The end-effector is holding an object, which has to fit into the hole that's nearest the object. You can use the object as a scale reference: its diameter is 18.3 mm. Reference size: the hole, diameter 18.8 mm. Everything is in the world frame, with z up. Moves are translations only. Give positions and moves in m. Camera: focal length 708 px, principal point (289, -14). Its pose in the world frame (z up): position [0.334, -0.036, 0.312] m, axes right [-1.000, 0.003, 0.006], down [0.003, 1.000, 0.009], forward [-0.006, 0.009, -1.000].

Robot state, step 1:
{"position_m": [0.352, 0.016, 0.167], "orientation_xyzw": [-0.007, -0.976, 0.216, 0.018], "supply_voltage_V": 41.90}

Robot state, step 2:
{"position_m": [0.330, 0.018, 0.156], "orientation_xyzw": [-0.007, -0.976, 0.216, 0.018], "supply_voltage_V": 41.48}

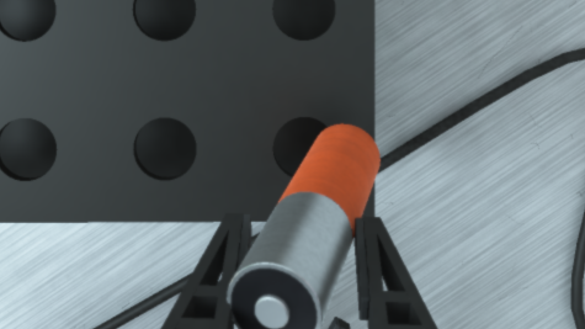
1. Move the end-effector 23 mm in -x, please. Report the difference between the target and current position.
[-0.023, 0.000, 0.000]
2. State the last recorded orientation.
[-0.007, -0.976, 0.216, 0.018]
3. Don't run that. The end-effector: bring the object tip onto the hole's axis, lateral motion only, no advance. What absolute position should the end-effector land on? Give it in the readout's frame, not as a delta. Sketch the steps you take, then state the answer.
Now at [0.330, 0.018, 0.156]
Move by [0.011, 0.003, 0.000]
x: 0.330 + 0.011 = 0.341
y: 0.018 + 0.003 = 0.021
z: 0.156 + 0.000 = 0.156
So: [0.341, 0.021, 0.156]
